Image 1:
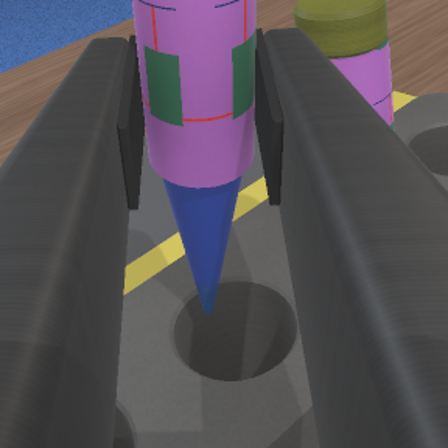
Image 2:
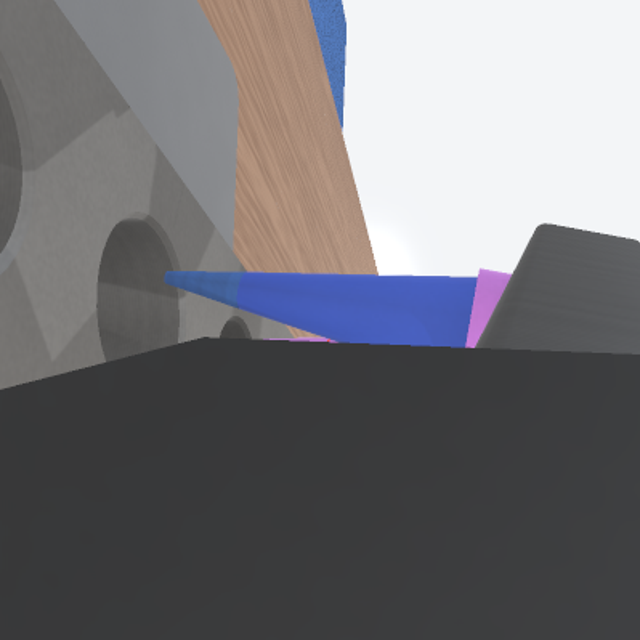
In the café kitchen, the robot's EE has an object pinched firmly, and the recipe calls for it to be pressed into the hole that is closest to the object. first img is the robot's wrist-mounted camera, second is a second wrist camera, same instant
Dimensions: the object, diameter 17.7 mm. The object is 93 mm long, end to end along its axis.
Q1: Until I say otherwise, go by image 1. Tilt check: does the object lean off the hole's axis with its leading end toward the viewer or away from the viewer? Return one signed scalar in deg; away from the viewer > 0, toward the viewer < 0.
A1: 9
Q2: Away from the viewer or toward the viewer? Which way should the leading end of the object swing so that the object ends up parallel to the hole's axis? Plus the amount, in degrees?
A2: toward, 9°
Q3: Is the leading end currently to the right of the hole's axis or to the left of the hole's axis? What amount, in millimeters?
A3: left, 4.3 mm
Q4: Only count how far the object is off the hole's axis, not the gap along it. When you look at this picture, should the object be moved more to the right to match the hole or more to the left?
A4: right
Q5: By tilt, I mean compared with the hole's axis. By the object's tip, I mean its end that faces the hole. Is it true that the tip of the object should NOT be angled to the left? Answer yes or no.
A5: yes
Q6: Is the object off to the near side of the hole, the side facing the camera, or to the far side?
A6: far
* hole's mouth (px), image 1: (233, 323)
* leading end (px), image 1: (208, 310)
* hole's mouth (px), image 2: (148, 310)
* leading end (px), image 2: (167, 277)
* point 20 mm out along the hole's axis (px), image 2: (295, 307)
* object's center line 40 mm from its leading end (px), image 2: (454, 327)
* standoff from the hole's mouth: 3.3 mm
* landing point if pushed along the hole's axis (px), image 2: (142, 277)
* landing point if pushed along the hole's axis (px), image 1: (211, 322)
